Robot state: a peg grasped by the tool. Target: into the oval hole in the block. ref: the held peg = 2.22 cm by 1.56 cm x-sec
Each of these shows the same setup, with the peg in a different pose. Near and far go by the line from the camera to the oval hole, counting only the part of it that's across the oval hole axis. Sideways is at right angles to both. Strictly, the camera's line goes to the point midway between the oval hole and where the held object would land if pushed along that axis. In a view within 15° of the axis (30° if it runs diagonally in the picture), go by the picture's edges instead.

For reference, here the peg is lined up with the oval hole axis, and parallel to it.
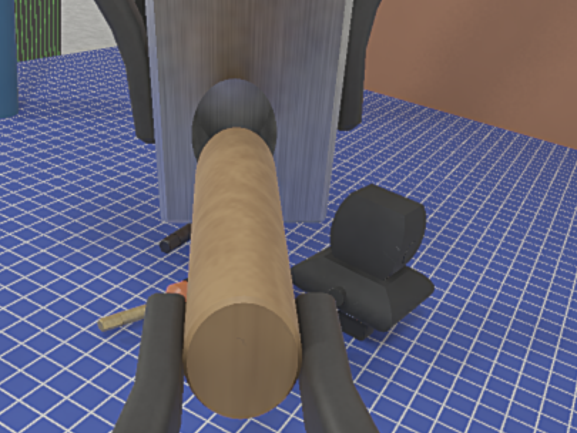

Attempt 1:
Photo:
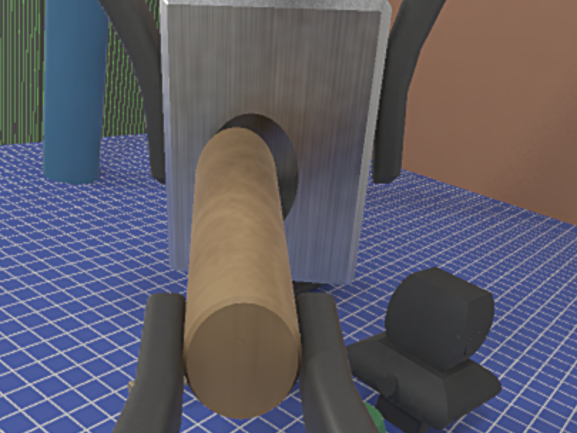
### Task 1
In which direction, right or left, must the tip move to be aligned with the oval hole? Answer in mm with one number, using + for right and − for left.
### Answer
2.6
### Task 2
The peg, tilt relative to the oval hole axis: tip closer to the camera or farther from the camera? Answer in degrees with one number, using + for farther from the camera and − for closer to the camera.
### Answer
-5
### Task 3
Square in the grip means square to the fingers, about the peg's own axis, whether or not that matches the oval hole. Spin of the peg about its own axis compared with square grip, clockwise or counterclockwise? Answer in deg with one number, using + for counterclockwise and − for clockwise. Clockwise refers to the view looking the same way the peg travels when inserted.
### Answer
0
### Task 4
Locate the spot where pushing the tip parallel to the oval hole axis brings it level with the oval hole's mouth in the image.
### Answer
(237, 176)
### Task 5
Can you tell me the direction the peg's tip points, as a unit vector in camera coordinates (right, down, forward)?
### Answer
[-0.01, -0.63, 0.77]

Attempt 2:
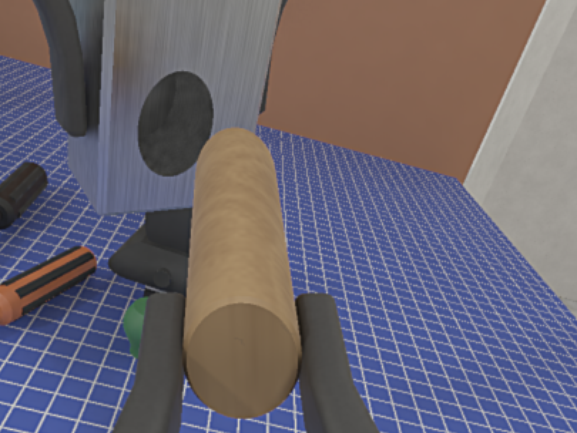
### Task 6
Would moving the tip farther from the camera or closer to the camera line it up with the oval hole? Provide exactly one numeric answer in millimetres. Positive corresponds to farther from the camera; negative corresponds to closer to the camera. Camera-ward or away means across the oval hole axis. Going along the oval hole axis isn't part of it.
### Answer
2.2
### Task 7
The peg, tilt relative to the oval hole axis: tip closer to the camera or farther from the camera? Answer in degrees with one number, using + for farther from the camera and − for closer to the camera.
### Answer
19
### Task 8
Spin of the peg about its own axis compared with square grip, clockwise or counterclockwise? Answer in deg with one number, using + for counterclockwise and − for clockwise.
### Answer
3
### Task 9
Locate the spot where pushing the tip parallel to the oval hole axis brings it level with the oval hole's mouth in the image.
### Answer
(173, 117)
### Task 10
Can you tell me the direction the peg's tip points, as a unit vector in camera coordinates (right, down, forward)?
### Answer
[-0.01, -0.63, 0.77]

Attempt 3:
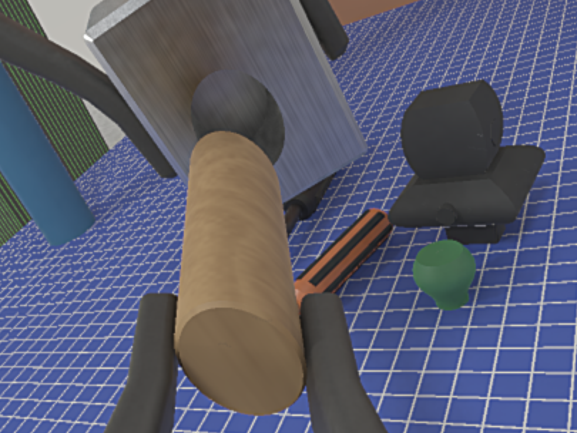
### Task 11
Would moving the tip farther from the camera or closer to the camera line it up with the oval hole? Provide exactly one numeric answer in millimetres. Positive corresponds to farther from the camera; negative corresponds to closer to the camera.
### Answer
-2.2
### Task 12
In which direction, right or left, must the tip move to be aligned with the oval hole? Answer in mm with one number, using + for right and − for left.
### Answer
4.5
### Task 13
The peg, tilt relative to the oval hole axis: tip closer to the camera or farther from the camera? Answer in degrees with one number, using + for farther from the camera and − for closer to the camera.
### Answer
-1
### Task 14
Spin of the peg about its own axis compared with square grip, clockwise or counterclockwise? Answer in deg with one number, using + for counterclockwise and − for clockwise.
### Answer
30
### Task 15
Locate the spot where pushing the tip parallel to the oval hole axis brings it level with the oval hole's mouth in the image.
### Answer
(222, 142)
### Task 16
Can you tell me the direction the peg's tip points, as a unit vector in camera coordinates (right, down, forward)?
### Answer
[-0.01, -0.63, 0.77]

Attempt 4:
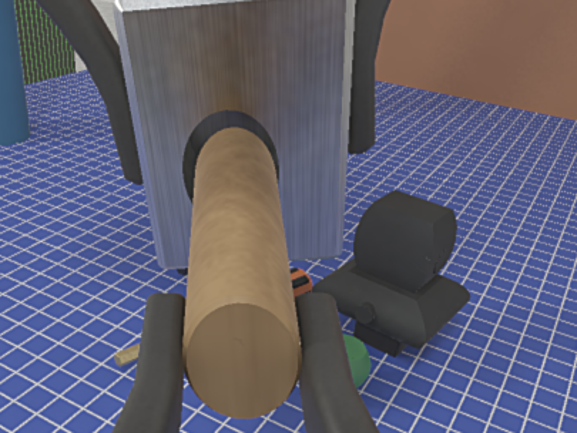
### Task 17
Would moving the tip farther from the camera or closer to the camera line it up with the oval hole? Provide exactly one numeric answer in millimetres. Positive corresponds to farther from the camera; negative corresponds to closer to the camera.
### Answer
-1.0
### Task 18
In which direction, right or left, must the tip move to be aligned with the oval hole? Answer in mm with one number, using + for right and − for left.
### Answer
-0.9
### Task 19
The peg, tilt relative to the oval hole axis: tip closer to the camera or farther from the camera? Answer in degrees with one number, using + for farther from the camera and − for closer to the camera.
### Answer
0
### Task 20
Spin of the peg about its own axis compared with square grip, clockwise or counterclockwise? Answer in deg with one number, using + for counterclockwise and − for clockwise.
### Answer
5
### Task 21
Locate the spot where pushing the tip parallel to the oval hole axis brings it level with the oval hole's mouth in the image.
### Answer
(235, 178)
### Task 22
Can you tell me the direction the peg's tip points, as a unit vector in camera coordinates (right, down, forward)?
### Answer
[-0.01, -0.63, 0.77]

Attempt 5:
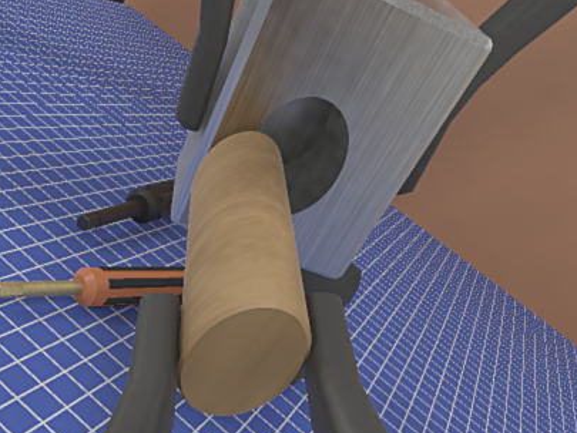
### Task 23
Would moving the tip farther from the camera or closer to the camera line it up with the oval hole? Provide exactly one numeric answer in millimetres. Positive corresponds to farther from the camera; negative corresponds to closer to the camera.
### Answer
-2.4
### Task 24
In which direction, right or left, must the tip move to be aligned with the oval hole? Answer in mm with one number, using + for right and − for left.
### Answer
11.6
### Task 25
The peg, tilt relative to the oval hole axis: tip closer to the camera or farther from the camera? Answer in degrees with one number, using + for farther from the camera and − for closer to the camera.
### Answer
0
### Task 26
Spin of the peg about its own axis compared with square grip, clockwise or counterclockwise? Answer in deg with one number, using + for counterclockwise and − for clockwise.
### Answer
-30
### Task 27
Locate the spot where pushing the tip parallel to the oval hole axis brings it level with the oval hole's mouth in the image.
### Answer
(235, 180)
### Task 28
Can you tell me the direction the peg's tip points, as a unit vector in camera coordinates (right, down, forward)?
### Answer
[-0.01, -0.63, 0.77]

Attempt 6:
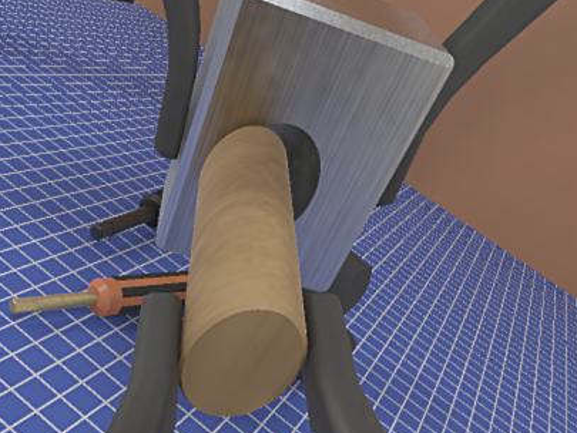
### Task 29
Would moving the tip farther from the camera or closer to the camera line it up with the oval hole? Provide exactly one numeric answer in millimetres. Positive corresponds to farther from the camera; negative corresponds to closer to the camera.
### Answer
2.2
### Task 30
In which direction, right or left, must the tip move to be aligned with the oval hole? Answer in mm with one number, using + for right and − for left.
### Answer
5.1
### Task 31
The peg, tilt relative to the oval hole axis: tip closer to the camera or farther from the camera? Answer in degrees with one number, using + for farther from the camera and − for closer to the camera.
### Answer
0
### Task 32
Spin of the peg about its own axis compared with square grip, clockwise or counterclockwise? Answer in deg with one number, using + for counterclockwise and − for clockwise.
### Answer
-24
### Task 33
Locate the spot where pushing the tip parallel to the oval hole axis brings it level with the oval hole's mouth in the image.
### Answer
(242, 176)
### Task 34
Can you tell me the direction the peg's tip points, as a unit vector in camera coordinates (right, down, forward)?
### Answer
[0.02, -0.65, 0.76]

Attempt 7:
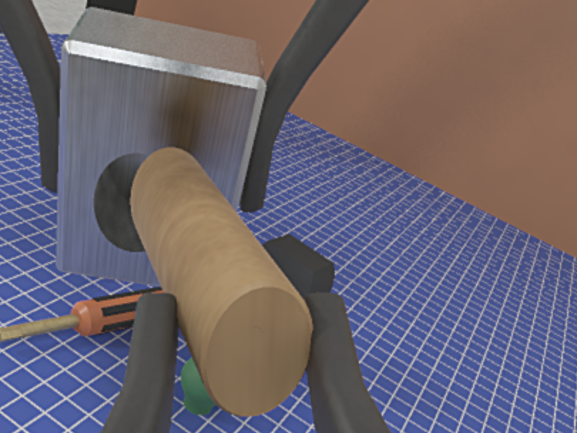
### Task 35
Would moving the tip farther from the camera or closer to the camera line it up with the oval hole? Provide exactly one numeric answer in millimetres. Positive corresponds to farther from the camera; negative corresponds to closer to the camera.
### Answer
11.2
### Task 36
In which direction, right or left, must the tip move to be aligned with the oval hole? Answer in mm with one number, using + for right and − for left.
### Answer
-6.8
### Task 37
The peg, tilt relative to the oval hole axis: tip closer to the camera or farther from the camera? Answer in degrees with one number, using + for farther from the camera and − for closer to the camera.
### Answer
9
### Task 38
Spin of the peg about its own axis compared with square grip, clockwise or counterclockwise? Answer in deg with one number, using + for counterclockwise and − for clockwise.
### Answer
1
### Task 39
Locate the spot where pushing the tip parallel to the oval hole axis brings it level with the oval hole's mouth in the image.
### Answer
(174, 166)
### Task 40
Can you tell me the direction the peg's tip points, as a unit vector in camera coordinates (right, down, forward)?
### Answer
[-0.30, -0.53, 0.79]
